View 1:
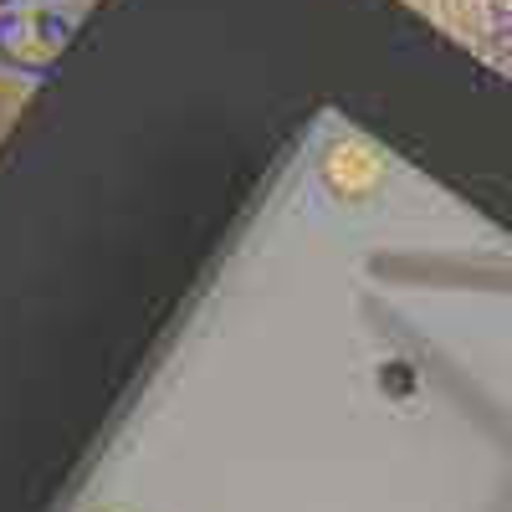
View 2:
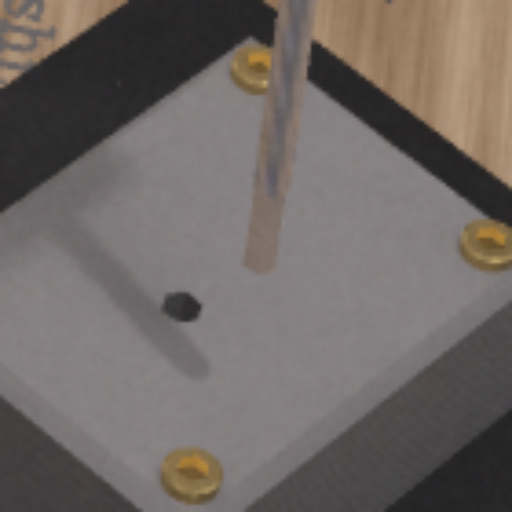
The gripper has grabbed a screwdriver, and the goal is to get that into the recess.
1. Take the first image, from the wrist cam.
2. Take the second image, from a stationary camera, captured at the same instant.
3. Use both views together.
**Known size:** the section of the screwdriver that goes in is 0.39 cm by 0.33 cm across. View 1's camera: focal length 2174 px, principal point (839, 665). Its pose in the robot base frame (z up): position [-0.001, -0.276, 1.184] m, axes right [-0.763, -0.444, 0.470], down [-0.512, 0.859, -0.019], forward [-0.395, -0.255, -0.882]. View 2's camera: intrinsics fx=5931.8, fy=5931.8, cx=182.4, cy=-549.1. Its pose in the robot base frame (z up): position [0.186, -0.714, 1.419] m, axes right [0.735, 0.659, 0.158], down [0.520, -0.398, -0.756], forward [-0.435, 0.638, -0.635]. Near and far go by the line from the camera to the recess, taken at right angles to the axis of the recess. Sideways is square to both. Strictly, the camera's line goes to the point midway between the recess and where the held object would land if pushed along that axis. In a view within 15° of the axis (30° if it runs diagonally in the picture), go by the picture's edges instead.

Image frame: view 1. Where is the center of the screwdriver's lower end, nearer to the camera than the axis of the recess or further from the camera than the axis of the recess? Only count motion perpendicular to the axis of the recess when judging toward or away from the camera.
Nearer

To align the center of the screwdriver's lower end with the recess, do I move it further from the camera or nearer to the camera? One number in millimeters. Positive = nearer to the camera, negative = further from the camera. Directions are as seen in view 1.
-1

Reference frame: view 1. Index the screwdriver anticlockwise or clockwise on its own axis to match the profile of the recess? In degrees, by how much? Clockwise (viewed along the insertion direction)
Can't tell exactly from this view: somewhere between 11° clockwise and 18° anticlockwise. A closer look or another angle would help.

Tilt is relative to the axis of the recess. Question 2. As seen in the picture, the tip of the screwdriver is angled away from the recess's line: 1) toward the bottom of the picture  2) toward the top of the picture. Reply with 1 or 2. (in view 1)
2

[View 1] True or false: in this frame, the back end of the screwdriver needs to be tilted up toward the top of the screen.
True
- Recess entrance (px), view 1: (397, 380)
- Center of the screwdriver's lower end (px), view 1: (383, 265)
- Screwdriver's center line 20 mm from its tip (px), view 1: (458, 270)
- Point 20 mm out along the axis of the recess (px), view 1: (453, 354)
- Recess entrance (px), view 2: (182, 306)
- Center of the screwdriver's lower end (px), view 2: (260, 265)
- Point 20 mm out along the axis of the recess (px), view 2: (212, 180)
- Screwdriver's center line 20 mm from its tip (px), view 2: (283, 106)
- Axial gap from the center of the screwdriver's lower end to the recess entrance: 19 mm
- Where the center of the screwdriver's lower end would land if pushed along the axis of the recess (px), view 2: (230, 384)
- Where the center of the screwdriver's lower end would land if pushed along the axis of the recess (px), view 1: (335, 295)

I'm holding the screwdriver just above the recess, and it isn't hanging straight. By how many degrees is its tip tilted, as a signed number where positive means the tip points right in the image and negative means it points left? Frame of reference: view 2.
5°

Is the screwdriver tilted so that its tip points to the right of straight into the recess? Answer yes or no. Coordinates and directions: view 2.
yes

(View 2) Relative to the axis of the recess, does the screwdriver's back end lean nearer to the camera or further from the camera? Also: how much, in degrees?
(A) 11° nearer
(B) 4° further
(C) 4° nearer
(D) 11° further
D

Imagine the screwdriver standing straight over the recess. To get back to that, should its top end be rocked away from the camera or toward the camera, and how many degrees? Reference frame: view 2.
Toward the camera, 11 degrees.
